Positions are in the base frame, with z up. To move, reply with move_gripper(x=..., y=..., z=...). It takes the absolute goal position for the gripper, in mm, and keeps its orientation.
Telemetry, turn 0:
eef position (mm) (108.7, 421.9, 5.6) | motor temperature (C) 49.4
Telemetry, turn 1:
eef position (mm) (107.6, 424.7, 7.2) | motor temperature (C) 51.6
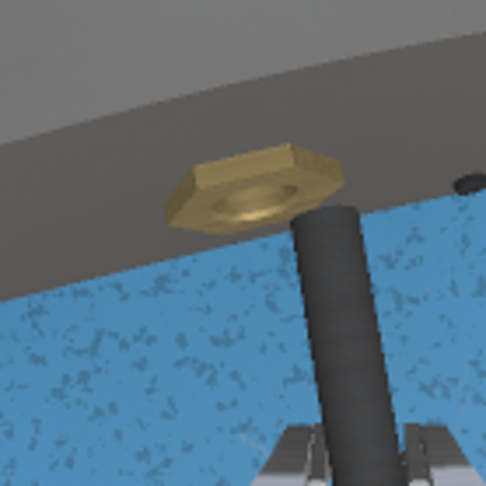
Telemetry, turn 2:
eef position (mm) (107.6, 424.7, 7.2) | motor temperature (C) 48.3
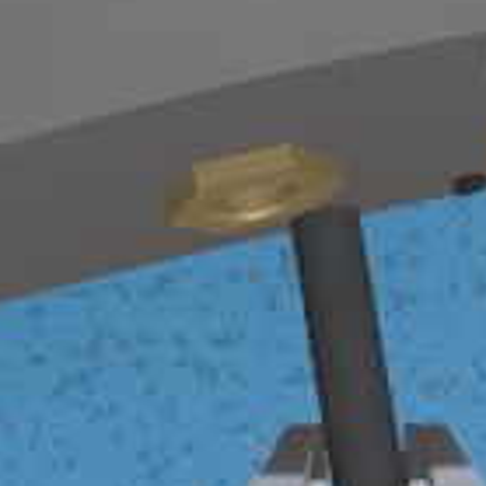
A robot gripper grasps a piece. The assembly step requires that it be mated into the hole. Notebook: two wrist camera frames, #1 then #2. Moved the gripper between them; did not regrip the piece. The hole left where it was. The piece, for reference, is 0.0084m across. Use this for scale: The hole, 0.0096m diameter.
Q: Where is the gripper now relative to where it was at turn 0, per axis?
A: (-1.1, 2.8, 1.6)
